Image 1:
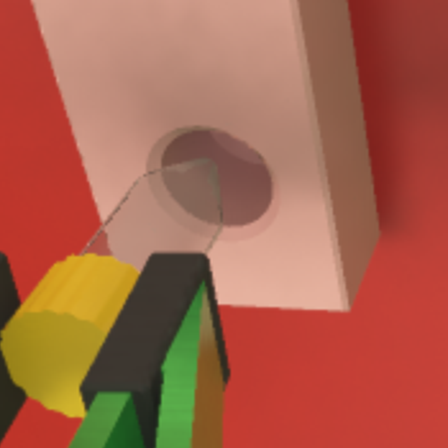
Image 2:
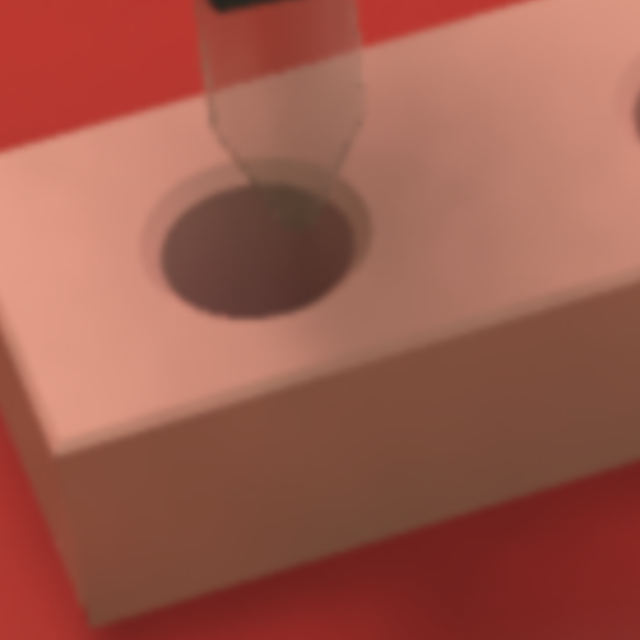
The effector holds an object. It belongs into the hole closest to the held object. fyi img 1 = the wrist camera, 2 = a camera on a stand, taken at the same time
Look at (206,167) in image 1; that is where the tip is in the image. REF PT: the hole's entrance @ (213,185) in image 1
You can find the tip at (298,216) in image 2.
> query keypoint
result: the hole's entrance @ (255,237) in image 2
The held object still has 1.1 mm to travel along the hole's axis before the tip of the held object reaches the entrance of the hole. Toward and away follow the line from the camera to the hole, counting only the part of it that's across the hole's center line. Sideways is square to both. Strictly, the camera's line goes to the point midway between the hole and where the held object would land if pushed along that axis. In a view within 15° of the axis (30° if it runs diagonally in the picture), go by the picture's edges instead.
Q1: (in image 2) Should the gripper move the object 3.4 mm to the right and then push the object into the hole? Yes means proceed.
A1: No. That move goes the wrong way. Move the object 3.4 mm to the left. Then slide it straight in.
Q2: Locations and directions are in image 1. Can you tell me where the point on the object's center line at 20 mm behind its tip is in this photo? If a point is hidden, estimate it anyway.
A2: (146,255)
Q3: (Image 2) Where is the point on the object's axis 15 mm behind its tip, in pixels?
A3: (281,63)
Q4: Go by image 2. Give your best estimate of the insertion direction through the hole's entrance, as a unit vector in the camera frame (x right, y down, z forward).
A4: [0.05, 0.60, 0.80]
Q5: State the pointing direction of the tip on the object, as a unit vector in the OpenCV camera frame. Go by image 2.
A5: [0.03, 0.61, 0.80]
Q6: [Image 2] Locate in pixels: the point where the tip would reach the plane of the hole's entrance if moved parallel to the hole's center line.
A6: (299,226)
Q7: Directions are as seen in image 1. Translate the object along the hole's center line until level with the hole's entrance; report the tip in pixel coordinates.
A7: (209,163)
